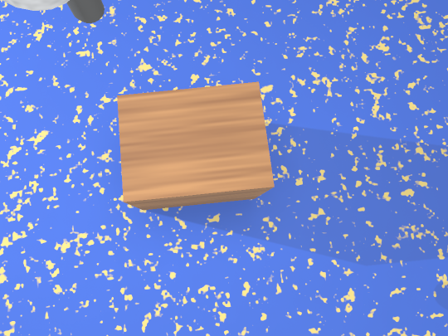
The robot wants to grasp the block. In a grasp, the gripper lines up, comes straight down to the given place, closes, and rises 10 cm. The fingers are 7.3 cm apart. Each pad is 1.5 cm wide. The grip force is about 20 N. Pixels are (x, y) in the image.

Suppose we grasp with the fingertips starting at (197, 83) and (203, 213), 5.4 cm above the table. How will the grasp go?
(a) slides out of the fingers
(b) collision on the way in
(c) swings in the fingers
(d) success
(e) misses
d
